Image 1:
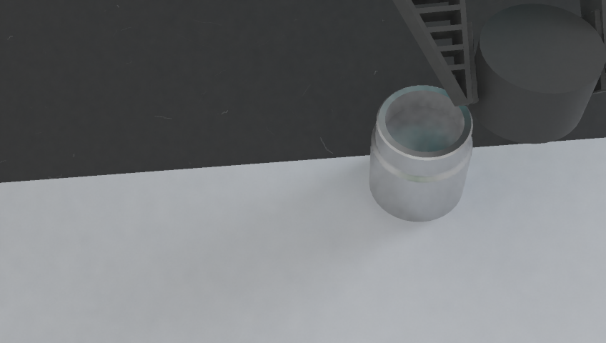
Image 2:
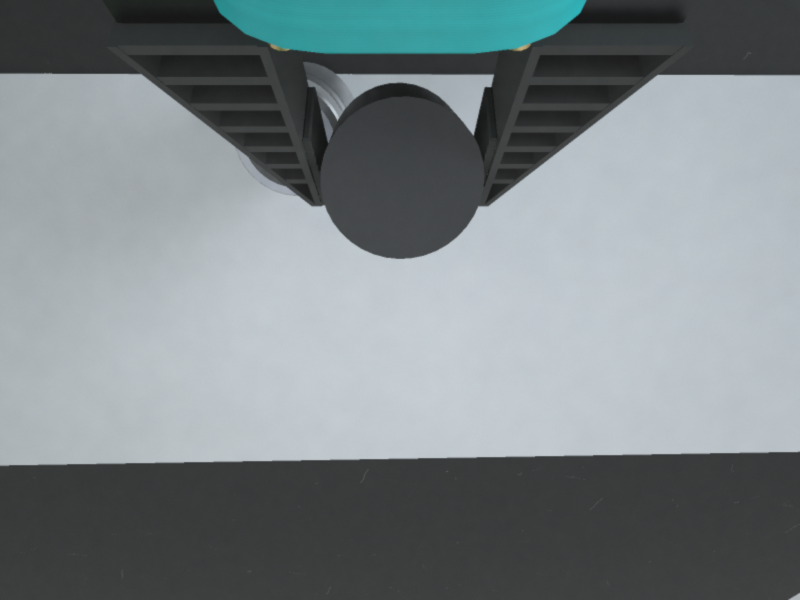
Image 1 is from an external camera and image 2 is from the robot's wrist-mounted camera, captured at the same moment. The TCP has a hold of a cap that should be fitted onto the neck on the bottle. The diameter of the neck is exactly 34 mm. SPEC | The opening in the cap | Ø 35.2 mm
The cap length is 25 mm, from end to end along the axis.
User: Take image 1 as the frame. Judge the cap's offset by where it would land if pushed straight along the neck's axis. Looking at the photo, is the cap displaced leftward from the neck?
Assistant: No
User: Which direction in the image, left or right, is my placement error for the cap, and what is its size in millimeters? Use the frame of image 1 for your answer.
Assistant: Right, 31.5 mm
